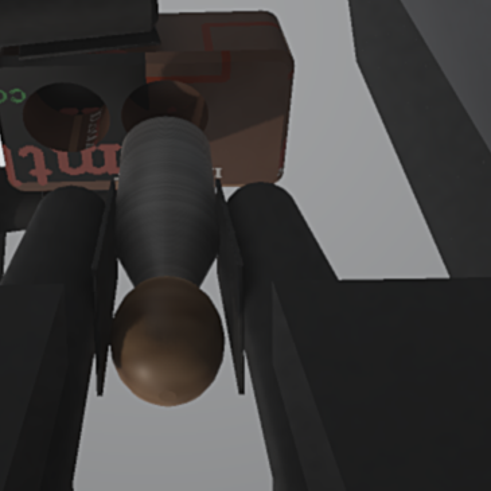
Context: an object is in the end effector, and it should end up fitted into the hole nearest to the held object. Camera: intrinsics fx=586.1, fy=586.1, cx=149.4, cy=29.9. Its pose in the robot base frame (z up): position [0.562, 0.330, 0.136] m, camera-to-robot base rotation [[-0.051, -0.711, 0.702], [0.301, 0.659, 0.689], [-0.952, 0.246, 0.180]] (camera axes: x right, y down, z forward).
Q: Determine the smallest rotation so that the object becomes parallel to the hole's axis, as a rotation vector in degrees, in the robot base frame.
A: [0, 0, -2]
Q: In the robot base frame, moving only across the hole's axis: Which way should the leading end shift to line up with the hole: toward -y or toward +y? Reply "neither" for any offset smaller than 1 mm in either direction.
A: -y
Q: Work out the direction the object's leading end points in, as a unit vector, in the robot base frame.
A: [0.95, 0.32, 0.03]
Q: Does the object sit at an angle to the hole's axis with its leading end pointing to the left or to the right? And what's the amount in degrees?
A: 0.8° right
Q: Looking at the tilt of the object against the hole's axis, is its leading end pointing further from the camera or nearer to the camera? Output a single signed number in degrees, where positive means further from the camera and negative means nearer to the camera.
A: 1.9
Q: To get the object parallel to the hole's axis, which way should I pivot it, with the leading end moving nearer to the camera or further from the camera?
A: nearer
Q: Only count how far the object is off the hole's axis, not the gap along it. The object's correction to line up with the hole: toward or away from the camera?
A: Toward
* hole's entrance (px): (164, 116)
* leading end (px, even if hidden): (165, 151)
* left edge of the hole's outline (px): (121, 117)
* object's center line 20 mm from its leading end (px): (166, 224)
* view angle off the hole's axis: 37.5°
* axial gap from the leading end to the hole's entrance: 10 mm
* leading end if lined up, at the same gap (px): (165, 145)
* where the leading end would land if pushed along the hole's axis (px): (165, 122)
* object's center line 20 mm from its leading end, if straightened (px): (168, 227)
